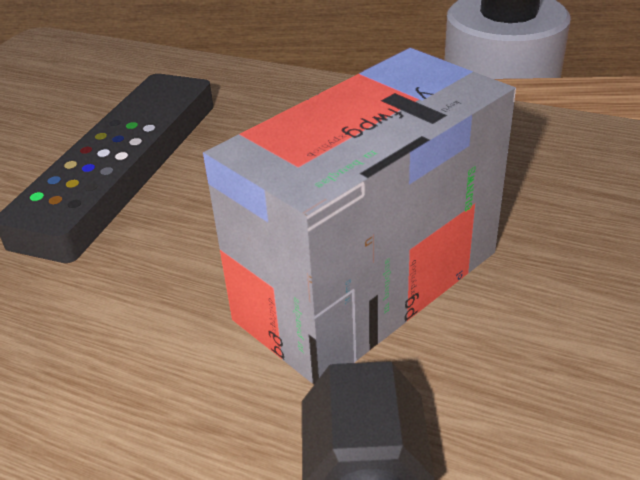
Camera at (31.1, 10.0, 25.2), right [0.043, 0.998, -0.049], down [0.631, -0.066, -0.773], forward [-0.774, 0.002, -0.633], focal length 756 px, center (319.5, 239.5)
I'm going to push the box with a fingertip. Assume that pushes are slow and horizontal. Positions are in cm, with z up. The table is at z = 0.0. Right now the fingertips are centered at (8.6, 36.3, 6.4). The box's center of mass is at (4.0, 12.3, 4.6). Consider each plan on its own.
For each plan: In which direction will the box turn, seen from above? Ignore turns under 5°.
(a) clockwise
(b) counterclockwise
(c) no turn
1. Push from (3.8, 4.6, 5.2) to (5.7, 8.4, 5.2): b
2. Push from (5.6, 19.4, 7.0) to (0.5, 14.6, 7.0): b
